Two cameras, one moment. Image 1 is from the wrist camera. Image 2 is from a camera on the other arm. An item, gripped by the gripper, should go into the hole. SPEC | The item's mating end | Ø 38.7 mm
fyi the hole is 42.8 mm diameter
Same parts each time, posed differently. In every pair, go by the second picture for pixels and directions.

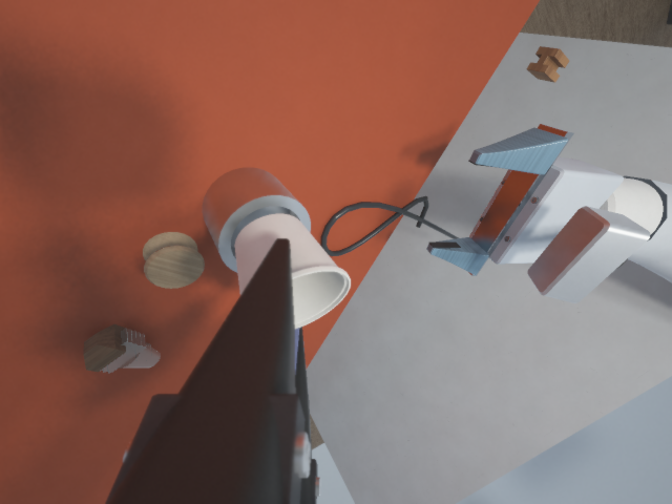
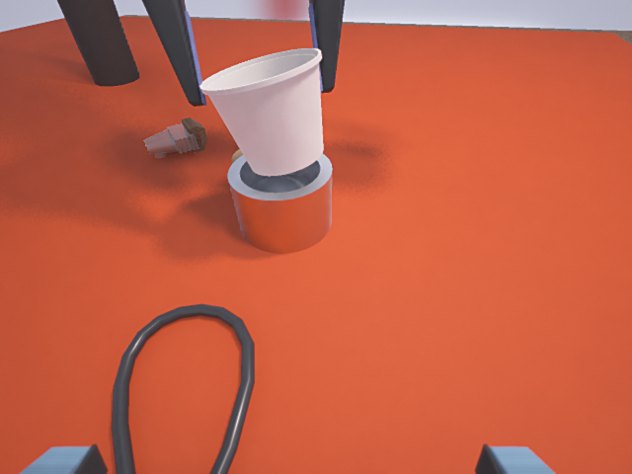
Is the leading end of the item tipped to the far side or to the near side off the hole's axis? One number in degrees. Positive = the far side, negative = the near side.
-5.2
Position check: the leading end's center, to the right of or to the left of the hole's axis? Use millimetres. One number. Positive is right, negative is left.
4.2
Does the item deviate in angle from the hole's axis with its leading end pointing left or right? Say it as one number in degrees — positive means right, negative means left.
10.6
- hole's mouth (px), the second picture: (280, 169)
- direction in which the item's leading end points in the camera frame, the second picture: [0.22, 0.75, 0.62]

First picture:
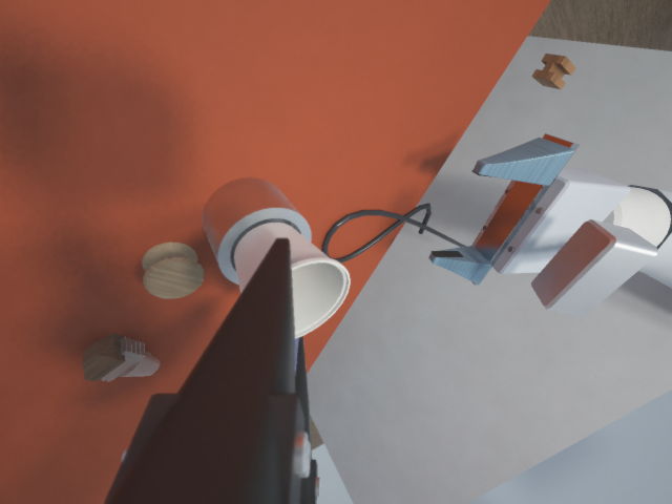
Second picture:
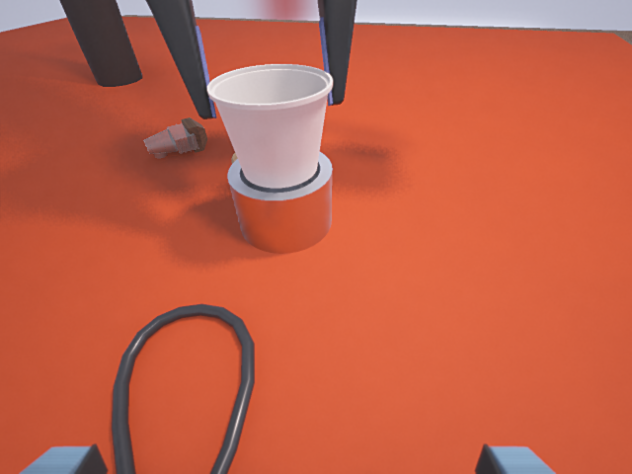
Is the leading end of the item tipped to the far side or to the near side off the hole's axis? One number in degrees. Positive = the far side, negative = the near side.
-0.7
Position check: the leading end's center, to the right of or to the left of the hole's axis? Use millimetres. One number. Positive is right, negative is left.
0.2
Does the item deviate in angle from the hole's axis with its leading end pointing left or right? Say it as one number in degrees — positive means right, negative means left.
0.0
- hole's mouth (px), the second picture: (280, 169)
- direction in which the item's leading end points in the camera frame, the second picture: [0.03, 0.73, 0.68]
